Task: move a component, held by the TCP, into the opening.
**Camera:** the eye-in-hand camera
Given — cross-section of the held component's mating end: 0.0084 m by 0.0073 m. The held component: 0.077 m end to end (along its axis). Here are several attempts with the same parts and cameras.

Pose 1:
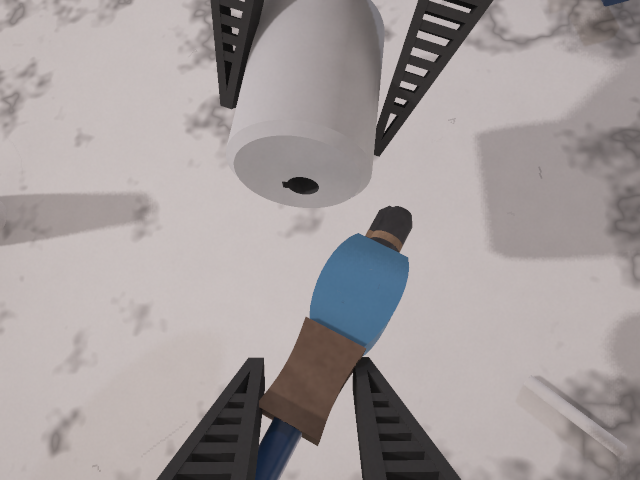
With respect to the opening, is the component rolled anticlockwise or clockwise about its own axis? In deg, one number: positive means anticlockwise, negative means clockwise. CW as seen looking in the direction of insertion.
-6

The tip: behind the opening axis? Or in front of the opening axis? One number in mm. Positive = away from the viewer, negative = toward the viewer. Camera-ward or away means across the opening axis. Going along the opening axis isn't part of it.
-9

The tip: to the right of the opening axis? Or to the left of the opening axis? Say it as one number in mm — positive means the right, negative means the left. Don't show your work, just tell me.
+25

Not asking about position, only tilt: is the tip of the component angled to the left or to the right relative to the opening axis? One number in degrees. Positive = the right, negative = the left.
+21
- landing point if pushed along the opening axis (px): (404, 176)

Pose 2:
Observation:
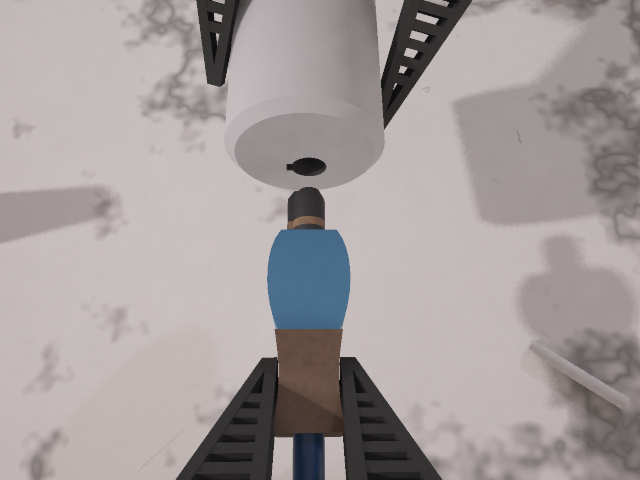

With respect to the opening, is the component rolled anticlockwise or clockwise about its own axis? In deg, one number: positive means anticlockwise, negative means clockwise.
0

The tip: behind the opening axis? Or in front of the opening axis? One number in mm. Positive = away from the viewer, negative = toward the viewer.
0

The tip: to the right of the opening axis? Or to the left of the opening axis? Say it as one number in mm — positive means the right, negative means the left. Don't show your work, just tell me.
0

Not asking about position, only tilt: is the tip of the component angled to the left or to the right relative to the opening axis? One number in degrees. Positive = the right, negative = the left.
0
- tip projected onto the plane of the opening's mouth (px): (308, 167)

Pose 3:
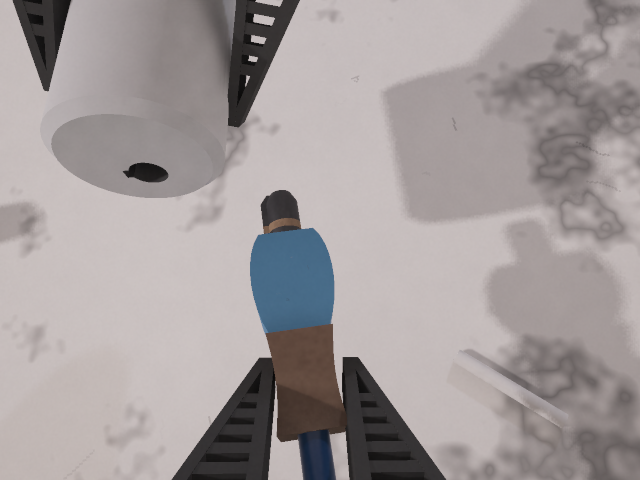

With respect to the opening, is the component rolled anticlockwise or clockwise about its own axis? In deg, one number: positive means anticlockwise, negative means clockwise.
-7

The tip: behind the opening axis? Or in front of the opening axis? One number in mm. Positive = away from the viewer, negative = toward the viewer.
+3

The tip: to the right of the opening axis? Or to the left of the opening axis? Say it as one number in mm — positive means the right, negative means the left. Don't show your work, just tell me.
+29

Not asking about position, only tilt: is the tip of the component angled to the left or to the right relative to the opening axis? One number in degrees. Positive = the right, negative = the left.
-8
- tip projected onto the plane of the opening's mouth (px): (280, 192)

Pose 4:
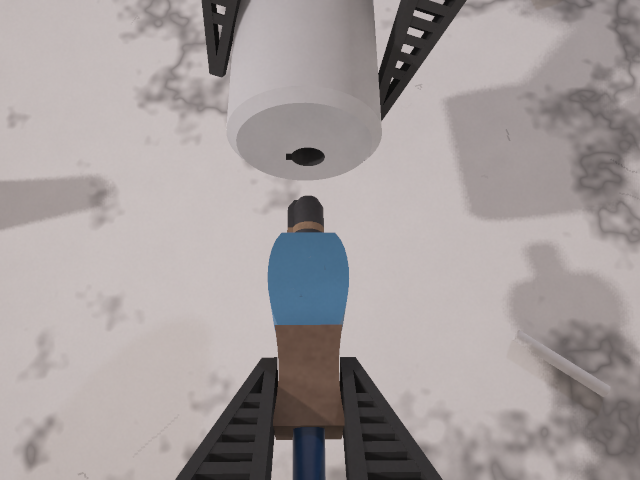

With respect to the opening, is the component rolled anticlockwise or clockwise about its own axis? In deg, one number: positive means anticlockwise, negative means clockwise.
+2

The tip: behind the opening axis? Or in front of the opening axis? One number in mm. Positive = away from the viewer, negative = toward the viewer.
+2

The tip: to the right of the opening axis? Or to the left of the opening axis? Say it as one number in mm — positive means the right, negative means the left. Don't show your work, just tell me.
0

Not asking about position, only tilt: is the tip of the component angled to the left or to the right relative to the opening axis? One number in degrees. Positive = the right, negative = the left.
0
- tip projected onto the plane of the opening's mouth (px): (308, 162)

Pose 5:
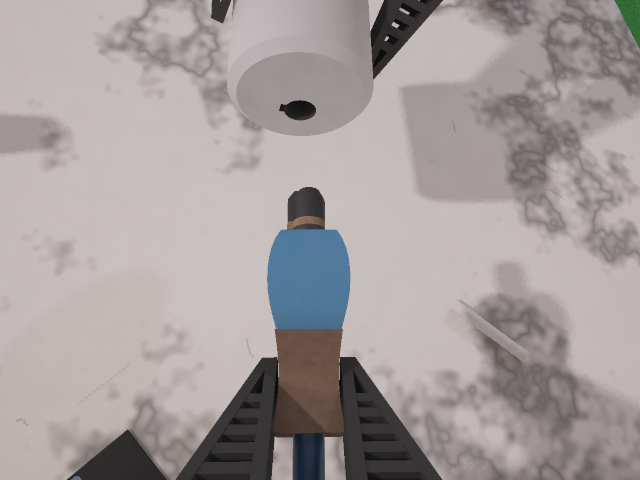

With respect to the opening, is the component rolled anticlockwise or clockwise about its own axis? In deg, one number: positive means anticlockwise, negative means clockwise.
+13

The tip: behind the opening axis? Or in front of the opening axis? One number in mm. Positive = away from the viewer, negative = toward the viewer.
-4

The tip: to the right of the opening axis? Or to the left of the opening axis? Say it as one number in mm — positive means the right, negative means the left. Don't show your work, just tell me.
+2

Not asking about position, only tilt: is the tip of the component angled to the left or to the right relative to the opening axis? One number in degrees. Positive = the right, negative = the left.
0
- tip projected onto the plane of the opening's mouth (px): (308, 100)

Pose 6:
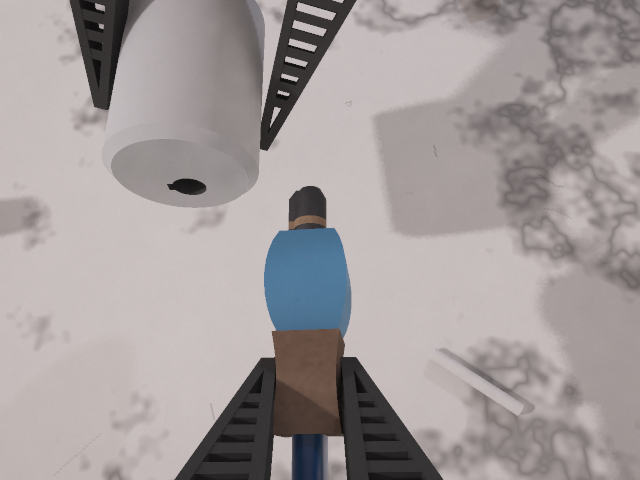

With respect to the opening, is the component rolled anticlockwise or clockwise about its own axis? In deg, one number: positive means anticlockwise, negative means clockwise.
+8

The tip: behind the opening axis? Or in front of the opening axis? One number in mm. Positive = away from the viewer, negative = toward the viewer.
-12

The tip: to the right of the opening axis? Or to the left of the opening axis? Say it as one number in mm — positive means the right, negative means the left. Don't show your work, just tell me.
+29

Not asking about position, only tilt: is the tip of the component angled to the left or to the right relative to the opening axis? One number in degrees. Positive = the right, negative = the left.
0
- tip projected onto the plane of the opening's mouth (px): (310, 169)

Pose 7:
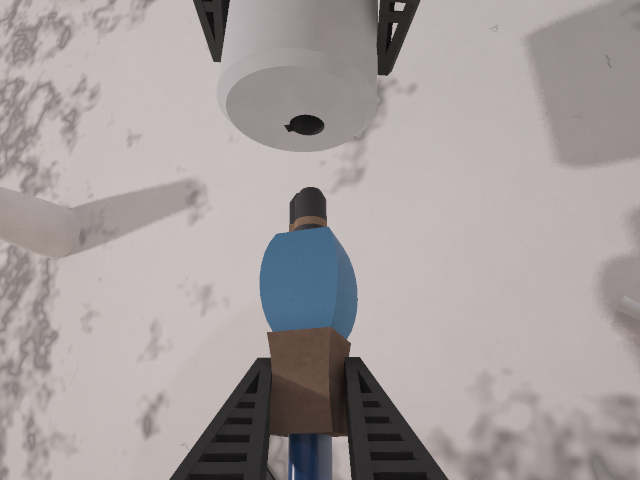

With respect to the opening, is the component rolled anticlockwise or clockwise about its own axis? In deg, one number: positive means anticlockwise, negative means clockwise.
-1

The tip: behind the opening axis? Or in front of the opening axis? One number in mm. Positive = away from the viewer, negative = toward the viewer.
+4

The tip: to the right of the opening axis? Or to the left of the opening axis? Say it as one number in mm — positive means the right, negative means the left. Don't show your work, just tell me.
+2

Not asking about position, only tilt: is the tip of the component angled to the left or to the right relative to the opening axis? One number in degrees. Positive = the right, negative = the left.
-3
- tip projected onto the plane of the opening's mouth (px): (314, 135)
